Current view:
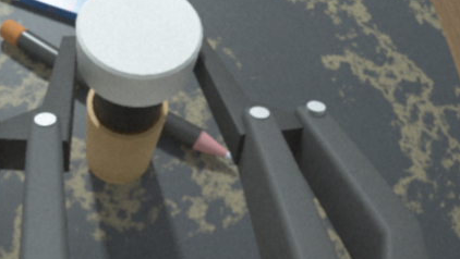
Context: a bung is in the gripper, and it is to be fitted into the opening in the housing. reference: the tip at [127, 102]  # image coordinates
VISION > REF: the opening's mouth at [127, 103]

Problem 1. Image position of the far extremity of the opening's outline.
[132, 74]
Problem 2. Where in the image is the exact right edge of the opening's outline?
[163, 109]
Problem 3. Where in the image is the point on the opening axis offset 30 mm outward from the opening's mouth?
[135, 57]
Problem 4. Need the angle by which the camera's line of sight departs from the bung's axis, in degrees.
30 degrees
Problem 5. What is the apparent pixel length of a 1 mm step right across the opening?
2.6
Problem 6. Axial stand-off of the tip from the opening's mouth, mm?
0.3 mm
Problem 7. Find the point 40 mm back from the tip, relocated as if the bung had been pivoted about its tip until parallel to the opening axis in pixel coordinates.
[139, 38]
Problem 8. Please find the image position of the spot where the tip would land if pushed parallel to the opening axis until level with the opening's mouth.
[127, 103]
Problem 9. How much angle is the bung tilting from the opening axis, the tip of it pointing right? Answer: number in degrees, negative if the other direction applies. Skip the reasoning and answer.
0
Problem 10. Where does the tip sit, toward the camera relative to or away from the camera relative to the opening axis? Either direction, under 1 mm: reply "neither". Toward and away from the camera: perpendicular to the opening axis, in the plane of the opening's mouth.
neither
